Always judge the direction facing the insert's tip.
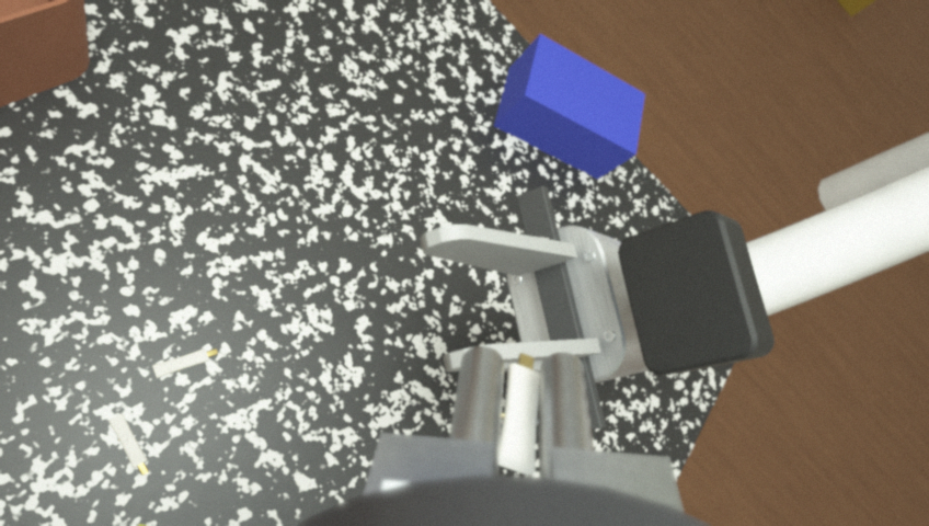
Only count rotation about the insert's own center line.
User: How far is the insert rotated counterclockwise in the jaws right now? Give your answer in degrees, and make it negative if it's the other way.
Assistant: 17.1
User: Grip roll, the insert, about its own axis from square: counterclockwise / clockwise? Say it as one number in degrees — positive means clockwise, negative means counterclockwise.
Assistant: -17.1
